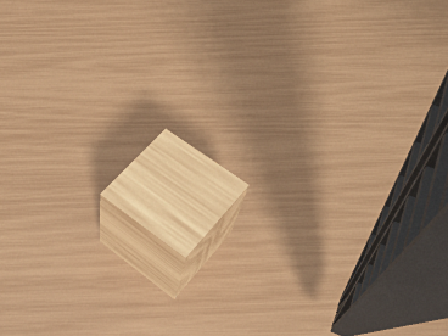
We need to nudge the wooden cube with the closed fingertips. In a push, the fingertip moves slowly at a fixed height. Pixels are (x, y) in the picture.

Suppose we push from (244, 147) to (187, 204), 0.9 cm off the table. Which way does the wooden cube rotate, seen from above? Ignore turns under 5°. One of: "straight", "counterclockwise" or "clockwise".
straight
